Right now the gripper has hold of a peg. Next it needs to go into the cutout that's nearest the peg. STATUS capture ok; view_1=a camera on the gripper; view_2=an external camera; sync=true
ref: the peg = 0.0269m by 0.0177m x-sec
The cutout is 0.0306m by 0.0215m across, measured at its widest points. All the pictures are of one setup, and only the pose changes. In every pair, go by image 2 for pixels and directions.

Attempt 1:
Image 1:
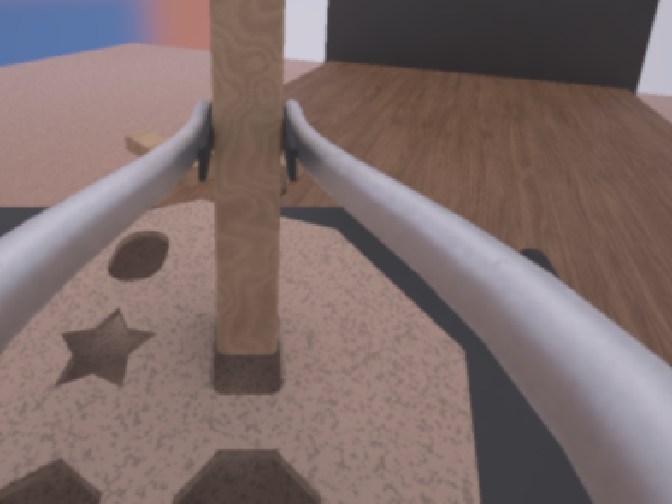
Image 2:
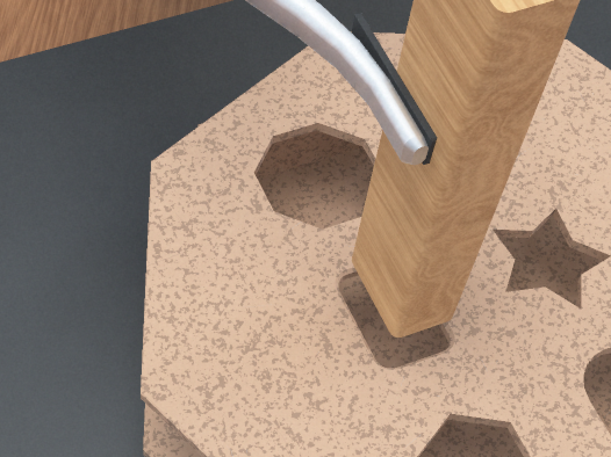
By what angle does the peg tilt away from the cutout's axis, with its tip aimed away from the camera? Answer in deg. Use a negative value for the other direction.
0.0

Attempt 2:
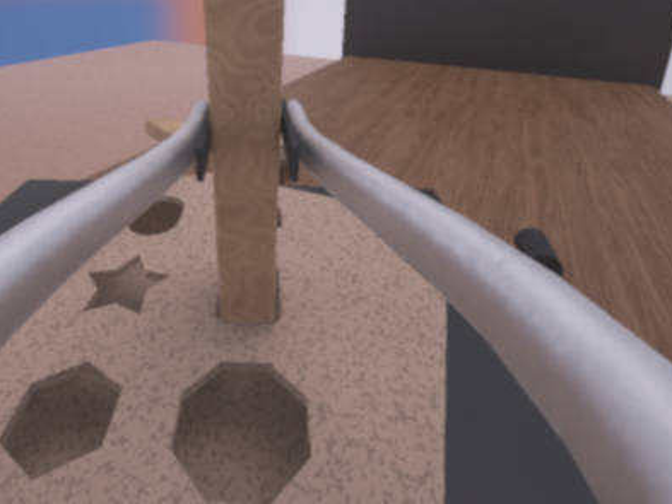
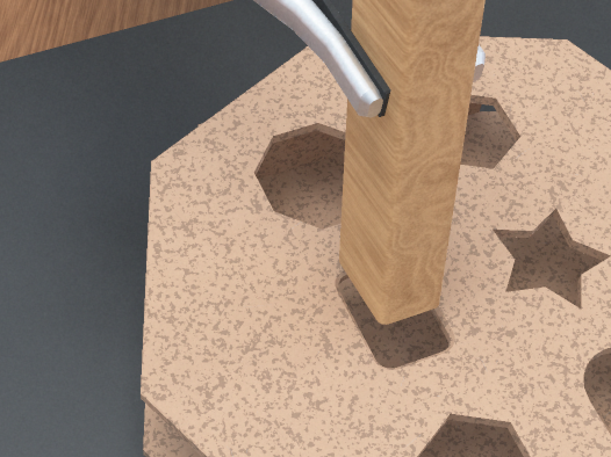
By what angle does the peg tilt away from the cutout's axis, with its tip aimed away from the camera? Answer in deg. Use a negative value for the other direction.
-8.6
